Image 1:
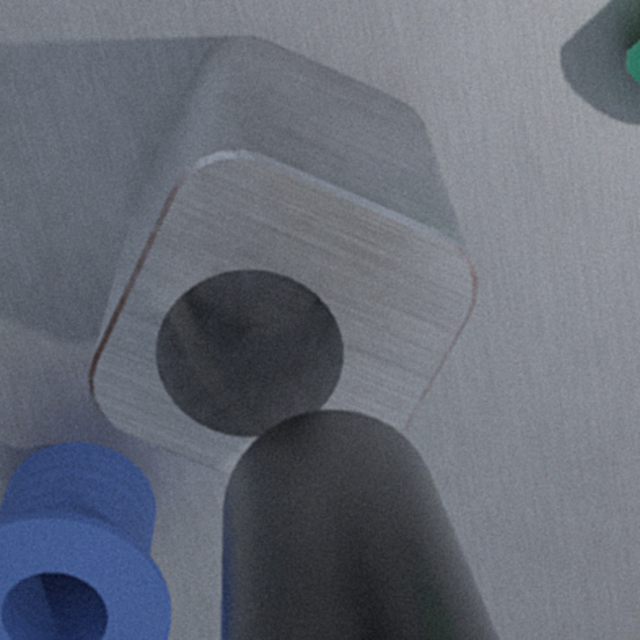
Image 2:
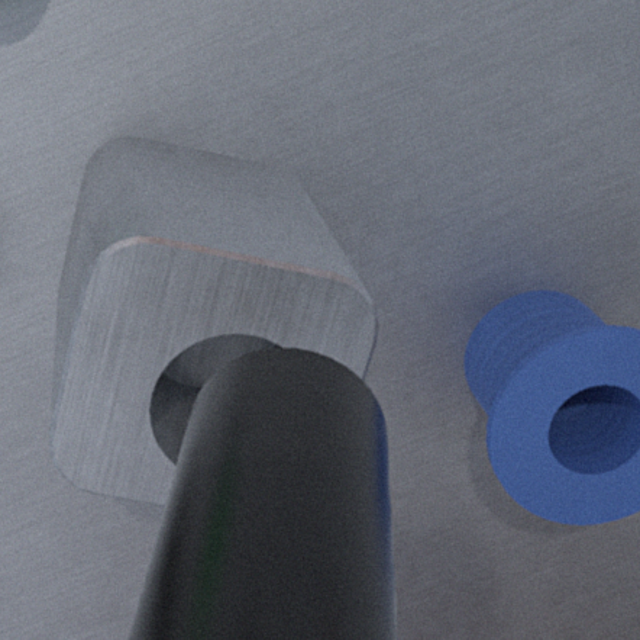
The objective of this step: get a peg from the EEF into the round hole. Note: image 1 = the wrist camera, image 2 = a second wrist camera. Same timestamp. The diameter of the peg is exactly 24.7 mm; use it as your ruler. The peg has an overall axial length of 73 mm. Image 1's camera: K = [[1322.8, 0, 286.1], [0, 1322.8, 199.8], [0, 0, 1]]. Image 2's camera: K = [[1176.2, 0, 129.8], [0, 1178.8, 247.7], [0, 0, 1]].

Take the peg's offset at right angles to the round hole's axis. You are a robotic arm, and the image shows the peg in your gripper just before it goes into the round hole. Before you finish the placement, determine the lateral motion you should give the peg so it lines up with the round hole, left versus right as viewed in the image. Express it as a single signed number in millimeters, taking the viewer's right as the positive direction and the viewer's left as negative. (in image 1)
-9.6 mm
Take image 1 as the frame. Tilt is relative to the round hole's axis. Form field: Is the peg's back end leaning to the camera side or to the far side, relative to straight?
The back end leans 12° to the camera side.
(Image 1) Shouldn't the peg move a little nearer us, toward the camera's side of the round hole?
Yes
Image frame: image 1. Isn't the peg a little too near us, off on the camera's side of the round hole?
No
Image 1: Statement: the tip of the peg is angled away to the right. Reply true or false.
false
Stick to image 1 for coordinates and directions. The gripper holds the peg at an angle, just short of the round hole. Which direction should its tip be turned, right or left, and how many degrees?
Right, 2 degrees
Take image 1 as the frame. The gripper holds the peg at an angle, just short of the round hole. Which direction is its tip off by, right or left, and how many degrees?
Left, 2 degrees
